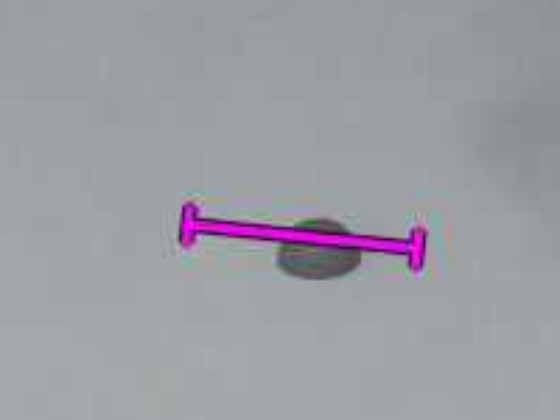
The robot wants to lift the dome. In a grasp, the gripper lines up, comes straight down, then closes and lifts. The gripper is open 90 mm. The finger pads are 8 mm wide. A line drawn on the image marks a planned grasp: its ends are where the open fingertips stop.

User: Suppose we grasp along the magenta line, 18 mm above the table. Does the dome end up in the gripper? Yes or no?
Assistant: No
